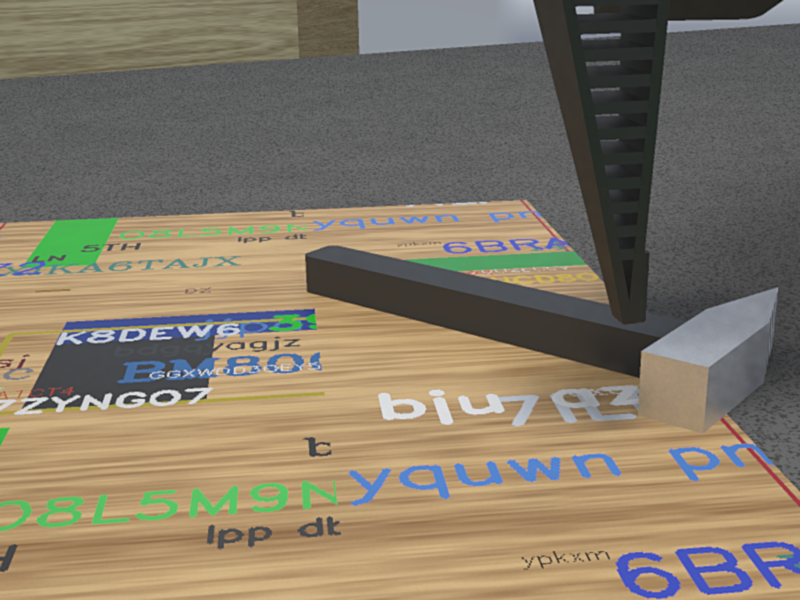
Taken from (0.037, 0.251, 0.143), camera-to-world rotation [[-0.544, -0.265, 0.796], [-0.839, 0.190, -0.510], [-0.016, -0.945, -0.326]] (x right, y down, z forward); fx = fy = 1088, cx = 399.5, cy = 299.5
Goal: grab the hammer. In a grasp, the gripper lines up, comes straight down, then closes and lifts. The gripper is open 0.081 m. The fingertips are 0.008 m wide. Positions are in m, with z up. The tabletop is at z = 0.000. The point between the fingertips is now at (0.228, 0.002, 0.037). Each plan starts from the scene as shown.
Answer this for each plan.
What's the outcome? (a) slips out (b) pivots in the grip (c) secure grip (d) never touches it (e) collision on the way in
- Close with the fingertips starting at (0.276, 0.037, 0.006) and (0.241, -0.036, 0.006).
c
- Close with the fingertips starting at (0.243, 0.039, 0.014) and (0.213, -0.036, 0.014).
a
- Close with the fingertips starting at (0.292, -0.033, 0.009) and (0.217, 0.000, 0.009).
c
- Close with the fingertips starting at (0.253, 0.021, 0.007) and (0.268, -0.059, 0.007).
e
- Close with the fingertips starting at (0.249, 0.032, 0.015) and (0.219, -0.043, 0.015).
a
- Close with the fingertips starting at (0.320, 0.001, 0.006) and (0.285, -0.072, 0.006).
e
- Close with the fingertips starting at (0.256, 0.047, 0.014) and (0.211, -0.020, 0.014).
a
